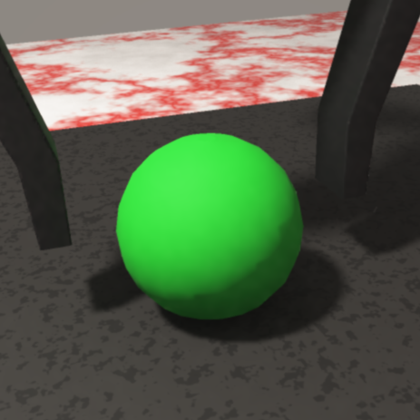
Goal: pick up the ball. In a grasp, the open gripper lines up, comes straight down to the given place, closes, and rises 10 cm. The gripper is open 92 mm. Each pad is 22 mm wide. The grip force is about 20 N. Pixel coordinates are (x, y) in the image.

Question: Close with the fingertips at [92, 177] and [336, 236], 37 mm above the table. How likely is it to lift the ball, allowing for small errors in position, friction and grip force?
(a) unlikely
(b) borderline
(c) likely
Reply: b
